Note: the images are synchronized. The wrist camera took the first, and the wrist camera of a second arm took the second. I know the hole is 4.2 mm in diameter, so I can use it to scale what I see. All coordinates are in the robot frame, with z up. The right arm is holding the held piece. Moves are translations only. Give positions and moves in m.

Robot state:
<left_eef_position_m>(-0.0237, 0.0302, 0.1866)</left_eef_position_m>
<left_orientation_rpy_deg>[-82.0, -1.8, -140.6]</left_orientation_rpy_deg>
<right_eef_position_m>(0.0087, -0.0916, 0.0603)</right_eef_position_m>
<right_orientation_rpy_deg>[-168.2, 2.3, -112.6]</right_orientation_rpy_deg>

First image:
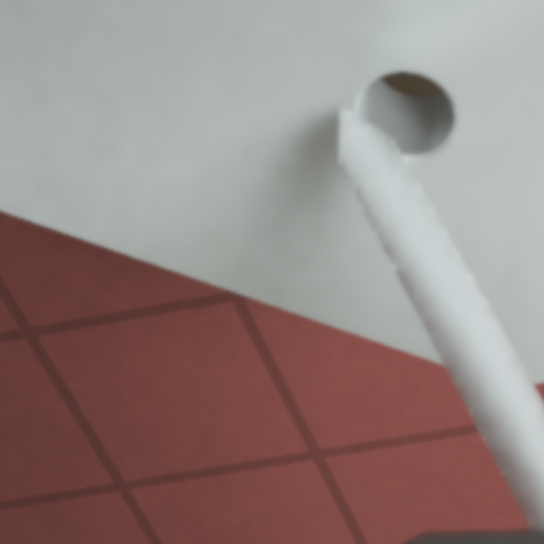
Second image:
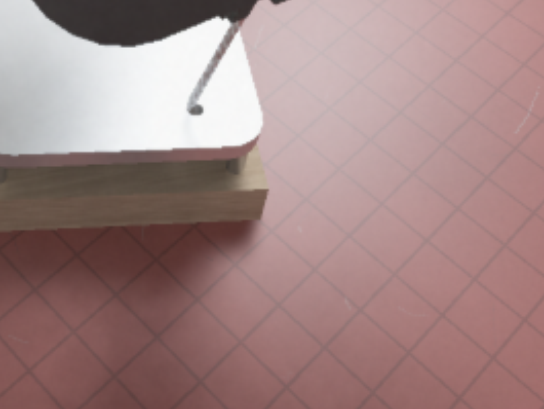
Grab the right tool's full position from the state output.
(0.0087, -0.0916, 0.0603)

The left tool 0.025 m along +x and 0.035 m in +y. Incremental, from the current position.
(0.0250, 0.0350, 0.0000)
